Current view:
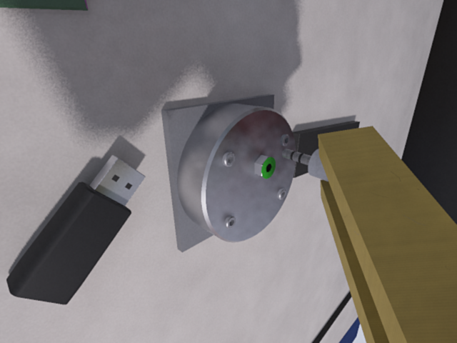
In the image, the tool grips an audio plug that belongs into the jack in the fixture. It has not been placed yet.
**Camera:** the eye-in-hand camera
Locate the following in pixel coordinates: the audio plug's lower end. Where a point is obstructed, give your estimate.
(283, 152)
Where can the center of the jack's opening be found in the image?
(268, 168)
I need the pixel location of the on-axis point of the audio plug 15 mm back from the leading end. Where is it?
(318, 163)
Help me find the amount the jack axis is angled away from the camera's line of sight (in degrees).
55°
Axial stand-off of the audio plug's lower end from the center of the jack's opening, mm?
5.7 mm
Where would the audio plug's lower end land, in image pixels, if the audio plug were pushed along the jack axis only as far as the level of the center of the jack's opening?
(272, 149)
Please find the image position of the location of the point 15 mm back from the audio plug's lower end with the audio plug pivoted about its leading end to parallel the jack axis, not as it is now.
(318, 161)
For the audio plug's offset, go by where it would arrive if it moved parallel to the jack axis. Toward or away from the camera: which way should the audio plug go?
Away from the camera
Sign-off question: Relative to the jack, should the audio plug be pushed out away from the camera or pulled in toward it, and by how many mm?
Out away from the camera, 1.2 mm
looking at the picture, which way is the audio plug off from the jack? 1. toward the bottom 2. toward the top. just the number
2
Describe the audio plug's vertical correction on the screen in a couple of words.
Move it down
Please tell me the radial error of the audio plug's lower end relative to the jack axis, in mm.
7.6 mm
